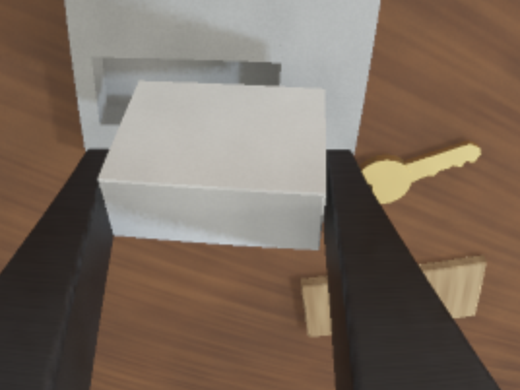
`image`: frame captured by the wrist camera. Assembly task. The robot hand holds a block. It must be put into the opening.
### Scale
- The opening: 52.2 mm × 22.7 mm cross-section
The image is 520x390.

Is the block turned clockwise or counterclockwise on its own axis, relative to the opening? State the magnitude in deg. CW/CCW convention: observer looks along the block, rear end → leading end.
3 degrees counterclockwise
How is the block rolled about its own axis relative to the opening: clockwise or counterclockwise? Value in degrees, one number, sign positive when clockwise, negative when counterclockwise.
-3
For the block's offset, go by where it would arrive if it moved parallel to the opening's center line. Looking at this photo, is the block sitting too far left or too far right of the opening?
It's sitting too far right.
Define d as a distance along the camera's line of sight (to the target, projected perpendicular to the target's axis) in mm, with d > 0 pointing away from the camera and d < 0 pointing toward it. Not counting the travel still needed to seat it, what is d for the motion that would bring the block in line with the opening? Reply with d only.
3
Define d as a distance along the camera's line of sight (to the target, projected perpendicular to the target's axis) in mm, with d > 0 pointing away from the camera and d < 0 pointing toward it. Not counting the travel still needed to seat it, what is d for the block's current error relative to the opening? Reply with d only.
-3
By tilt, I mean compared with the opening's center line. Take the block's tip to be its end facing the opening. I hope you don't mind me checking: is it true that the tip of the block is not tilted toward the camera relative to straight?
No
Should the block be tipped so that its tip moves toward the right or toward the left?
Its tip should move toward the left.
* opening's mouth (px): x=185, y=94
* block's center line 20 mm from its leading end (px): x=221, y=163
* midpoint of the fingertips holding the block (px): x=218, y=168
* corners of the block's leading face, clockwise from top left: x=141, y=81, x=323, y=89, x=318, y=142, x=149, y=133
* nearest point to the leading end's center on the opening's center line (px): x=181, y=116
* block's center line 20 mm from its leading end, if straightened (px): x=228, y=159
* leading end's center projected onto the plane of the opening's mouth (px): x=233, y=90
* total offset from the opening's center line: 13 mm
